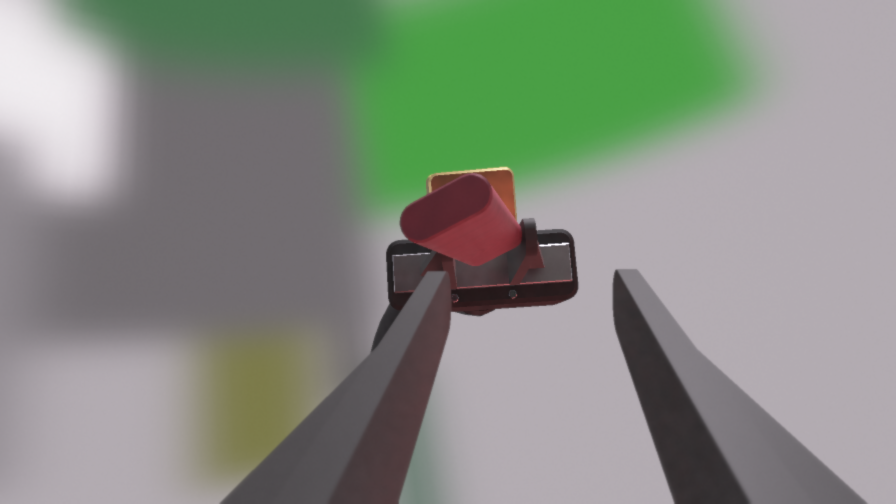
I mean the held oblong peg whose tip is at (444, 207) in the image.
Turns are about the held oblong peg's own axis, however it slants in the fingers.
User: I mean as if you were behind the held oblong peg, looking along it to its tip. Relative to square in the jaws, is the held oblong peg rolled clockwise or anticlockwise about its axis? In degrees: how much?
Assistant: 22° clockwise

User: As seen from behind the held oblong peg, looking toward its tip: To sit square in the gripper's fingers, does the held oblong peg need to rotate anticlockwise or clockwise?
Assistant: anticlockwise

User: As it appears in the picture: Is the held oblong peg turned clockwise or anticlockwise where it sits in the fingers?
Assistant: anticlockwise
